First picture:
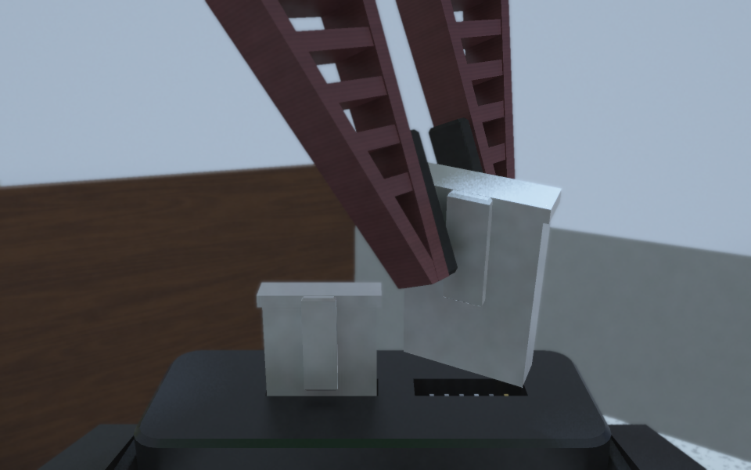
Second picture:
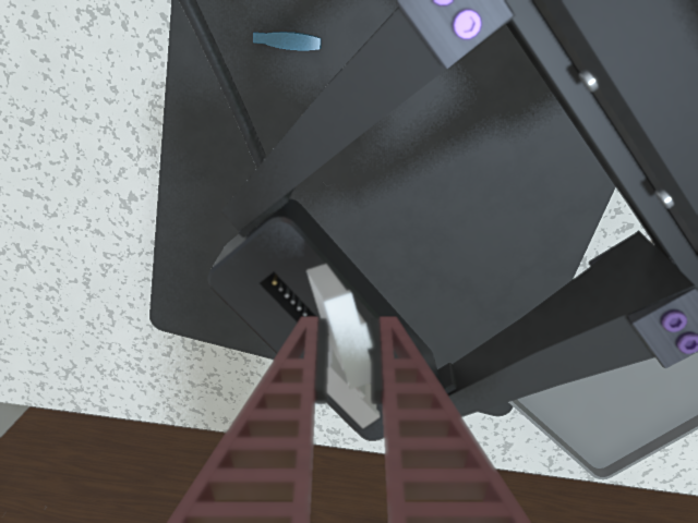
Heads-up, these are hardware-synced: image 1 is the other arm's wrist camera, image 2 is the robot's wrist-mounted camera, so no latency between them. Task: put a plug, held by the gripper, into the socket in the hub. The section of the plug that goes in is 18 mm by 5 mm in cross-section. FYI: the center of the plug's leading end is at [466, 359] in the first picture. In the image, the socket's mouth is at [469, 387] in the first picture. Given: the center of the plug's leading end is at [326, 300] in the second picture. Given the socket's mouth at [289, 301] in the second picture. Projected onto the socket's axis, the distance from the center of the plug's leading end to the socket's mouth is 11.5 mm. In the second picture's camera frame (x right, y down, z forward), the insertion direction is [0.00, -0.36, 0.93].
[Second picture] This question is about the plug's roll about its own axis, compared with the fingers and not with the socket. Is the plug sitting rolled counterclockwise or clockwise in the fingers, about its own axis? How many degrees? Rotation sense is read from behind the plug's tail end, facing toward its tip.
15 degrees counterclockwise
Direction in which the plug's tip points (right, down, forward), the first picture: [0.02, 0.84, 0.55]
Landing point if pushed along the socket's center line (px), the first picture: [463, 427]
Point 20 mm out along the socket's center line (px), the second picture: [281, 337]
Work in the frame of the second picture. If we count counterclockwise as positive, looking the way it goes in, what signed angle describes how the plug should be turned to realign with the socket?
25°
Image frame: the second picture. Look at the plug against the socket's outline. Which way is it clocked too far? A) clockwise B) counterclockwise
A
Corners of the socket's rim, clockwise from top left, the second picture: [258, 283], [273, 271], [319, 319], [304, 330]
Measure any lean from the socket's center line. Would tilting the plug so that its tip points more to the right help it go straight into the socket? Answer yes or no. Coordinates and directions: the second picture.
yes
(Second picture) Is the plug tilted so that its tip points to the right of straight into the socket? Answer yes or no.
no
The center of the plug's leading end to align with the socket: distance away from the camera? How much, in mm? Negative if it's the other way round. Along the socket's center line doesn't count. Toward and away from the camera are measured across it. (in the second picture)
+7.5
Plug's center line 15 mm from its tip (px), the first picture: [472, 277]
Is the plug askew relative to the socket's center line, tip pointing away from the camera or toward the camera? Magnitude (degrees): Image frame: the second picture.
10 degrees away
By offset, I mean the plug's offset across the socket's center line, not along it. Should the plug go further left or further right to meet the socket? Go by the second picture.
left
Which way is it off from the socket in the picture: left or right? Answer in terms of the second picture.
Right
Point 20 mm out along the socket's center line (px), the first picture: [474, 275]
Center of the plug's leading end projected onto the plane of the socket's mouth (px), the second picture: [327, 282]
